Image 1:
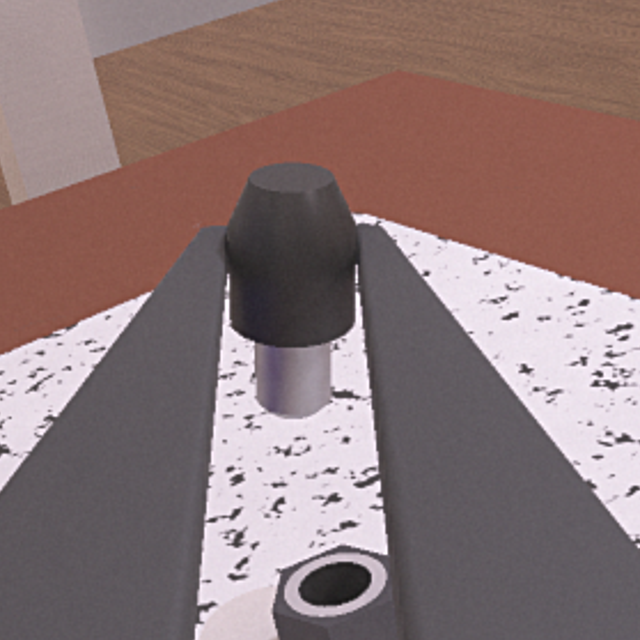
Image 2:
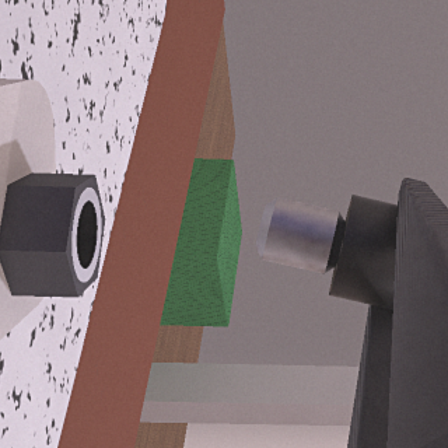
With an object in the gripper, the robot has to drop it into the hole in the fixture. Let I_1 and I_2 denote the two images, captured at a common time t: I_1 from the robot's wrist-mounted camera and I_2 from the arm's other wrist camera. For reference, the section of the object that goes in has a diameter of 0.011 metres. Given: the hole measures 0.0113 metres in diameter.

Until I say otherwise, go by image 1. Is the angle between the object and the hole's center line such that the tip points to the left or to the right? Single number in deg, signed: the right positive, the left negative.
-11.0

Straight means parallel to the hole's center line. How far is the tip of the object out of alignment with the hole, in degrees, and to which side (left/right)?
11.0 degrees, left

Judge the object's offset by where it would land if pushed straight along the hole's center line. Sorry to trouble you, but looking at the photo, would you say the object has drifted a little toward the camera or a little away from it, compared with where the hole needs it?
away

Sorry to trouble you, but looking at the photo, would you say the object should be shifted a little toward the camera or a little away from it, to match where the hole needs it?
toward

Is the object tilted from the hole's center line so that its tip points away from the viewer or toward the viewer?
Away

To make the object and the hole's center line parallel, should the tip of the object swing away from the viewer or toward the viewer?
Toward
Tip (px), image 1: [293, 406]
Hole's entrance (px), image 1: [335, 584]
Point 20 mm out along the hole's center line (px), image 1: [308, 468]
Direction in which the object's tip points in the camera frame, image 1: [0.01, 0.92, 0.39]
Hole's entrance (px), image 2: [87, 234]
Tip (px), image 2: [261, 226]
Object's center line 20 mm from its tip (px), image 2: [374, 252]
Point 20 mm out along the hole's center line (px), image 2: [209, 238]
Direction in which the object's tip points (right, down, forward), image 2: [-0.97, -0.23, -0.07]
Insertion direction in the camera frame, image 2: [-1.00, -0.03, -0.05]
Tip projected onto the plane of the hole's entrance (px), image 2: [95, 221]
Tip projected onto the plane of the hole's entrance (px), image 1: [331, 566]
